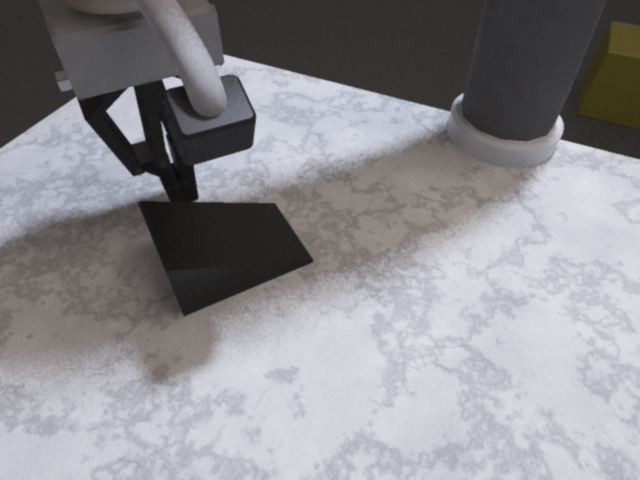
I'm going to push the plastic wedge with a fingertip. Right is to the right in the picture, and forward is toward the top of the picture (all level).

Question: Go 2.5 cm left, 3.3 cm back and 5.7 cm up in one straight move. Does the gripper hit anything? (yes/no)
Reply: no
